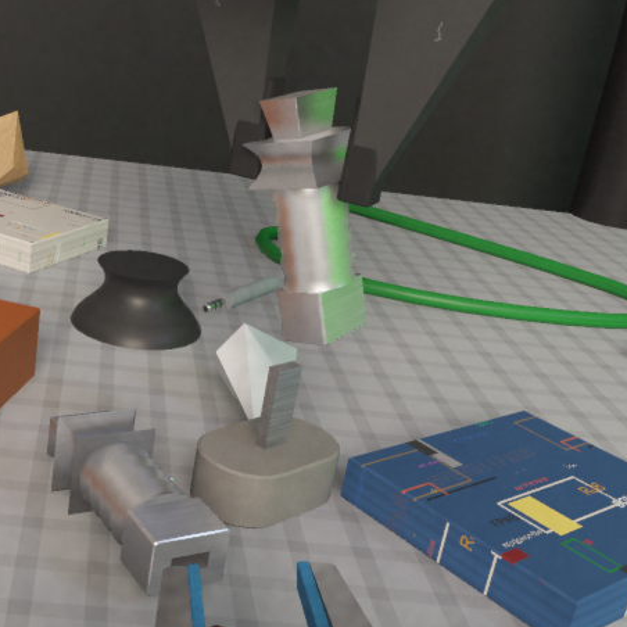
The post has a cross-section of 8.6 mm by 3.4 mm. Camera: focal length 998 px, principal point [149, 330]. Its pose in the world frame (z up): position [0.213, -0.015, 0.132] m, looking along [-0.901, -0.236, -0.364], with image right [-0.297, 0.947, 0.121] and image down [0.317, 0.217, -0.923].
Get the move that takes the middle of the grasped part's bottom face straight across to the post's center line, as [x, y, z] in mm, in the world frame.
[10.9, -7.0, 0.0]
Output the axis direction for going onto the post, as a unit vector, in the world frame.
[0.00, 0.00, -1.00]
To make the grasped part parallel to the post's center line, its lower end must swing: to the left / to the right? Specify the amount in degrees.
Left, 17°
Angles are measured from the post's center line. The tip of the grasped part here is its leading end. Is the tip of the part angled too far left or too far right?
Too far right
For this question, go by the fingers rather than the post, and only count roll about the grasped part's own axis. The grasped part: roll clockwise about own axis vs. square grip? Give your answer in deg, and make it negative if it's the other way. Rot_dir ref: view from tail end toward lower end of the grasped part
+13
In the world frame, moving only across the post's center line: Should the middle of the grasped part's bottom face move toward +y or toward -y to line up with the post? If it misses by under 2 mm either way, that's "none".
-y
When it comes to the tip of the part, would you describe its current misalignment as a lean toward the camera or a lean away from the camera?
Toward
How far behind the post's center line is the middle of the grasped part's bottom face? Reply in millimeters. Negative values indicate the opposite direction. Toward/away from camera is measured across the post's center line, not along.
+10.2
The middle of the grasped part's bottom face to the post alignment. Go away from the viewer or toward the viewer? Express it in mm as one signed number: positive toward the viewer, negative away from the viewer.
+10.2
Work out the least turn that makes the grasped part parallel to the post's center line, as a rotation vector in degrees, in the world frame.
[-17, 1, 0]
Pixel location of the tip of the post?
[286, 366]
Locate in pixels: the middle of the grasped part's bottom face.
[325, 332]
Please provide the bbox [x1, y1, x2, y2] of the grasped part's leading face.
[281, 319, 368, 346]
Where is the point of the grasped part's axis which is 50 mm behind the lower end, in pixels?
[303, 136]
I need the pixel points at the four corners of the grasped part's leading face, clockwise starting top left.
[281, 340], [324, 319], [368, 323], [325, 346]
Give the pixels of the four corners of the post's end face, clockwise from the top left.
[269, 366], [292, 360], [302, 365], [279, 371]
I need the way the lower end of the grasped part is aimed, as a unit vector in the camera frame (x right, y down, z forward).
[0.15, 0.95, 0.27]
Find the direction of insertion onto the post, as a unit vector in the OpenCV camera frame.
[-0.12, 0.92, 0.36]
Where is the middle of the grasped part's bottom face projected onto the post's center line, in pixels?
[291, 339]
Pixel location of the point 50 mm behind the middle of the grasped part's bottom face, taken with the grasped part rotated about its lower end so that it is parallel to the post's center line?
[364, 138]
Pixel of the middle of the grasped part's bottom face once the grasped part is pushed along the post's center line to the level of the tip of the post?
[319, 357]
